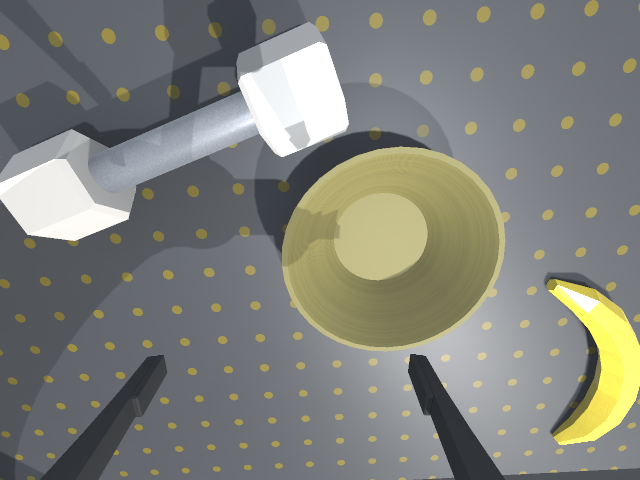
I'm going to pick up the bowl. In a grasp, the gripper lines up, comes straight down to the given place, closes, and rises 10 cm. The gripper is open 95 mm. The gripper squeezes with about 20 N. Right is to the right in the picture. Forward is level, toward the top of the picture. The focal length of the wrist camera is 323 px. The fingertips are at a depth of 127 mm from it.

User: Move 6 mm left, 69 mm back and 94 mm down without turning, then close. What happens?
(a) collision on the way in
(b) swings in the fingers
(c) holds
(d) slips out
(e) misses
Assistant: e
